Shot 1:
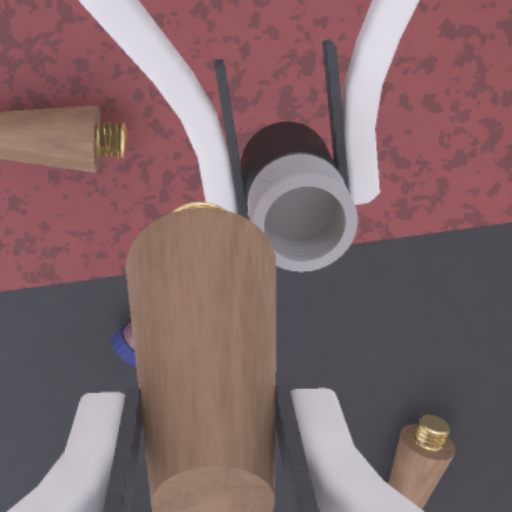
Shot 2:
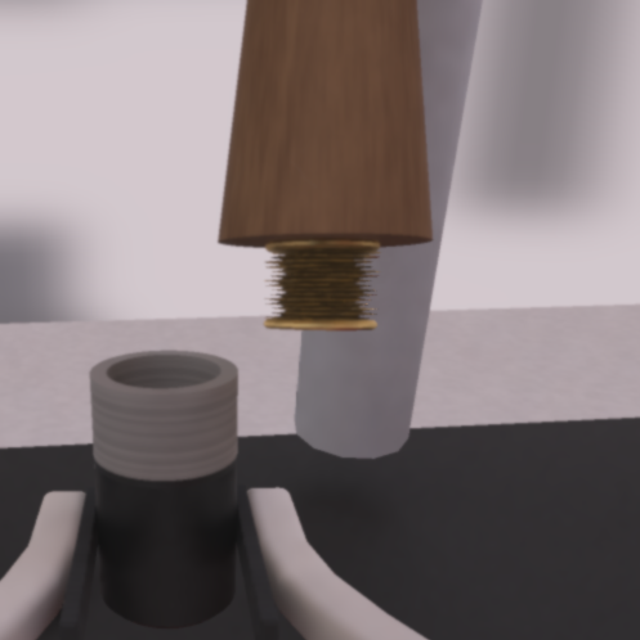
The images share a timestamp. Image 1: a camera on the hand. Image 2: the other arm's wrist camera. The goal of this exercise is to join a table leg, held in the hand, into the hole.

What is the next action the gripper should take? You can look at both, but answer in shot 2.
Tilt the table leg's back end 12° closer to the camera, pivoting on its leading end. Shift the table leg 22.2 mm left and 3.4 mm farther from the camera. Then guide it straight in.
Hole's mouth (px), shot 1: [304, 224]
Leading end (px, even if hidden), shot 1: [199, 232]
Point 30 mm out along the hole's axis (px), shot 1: [328, 293]
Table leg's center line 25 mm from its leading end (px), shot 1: [203, 315]
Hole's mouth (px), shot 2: [163, 370]
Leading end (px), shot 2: [319, 328]
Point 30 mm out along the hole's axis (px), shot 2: [159, 162]
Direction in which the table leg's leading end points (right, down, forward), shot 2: [-0.01, 1.00, 0.10]
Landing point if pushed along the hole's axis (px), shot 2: [317, 379]
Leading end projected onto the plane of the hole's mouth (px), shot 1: [198, 217]

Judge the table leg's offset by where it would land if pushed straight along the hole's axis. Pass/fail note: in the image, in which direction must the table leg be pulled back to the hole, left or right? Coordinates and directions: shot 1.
Right

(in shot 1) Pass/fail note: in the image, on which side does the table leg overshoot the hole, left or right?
Left
